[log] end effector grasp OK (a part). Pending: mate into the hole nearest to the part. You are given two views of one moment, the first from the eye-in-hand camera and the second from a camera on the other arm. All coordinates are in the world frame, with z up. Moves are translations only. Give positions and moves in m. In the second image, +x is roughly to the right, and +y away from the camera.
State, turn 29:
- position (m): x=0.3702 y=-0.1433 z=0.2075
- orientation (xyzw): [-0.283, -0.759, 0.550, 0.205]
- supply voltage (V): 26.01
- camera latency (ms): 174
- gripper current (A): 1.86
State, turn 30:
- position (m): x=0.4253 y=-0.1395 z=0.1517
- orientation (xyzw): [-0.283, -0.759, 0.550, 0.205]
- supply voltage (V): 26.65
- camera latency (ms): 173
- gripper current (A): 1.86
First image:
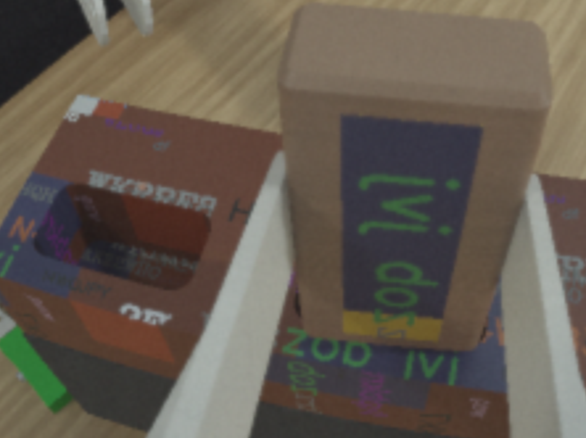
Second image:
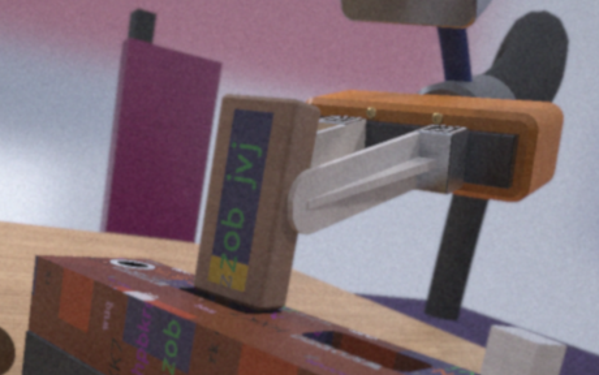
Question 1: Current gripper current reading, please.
1.86 A
